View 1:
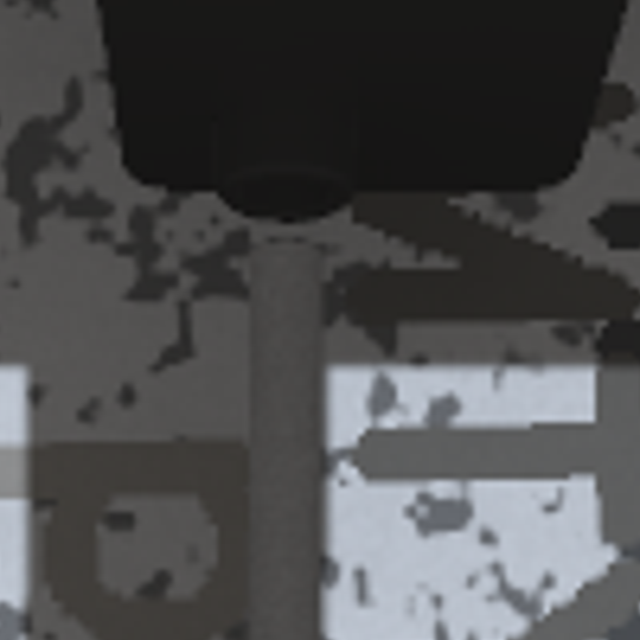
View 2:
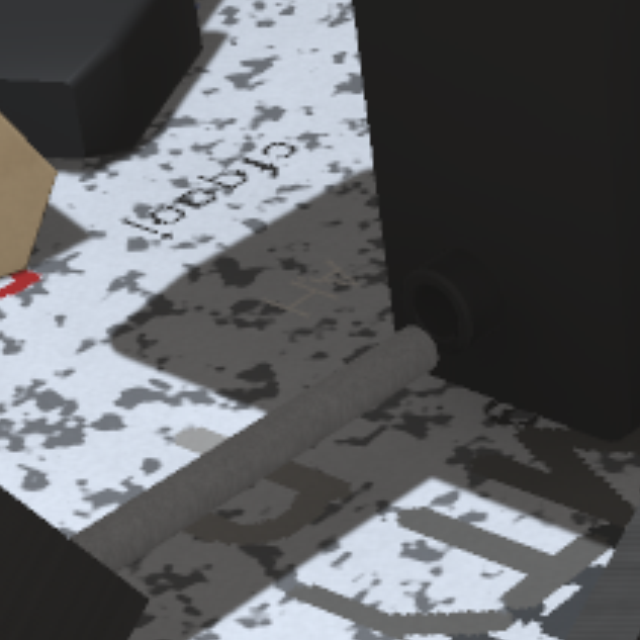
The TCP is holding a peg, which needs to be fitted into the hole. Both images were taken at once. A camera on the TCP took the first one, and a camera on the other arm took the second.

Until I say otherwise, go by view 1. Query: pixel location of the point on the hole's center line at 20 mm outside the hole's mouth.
(283, 535)
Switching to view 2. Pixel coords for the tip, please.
(422, 345)
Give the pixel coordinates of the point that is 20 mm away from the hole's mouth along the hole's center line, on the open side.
(277, 411)
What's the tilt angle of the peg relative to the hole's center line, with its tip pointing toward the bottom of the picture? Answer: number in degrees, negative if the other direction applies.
0
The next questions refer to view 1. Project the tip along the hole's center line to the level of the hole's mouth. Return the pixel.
(286, 213)
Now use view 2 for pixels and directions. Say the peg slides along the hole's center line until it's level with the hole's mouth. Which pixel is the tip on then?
(437, 336)
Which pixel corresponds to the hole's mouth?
(434, 313)
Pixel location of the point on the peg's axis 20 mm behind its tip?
(265, 445)
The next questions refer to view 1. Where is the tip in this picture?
(286, 246)
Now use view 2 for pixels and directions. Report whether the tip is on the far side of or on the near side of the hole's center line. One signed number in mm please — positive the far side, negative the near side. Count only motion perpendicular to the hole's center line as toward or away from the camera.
1
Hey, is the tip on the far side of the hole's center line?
yes
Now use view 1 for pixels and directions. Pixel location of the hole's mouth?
(285, 198)
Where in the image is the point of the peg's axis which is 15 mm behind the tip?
(284, 495)
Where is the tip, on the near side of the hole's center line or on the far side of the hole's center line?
far side
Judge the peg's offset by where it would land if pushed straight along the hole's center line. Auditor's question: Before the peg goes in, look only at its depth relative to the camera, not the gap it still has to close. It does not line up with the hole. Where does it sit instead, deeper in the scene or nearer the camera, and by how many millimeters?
Deeper in the scene, 2 mm
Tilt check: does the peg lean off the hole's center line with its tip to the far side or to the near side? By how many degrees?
0°
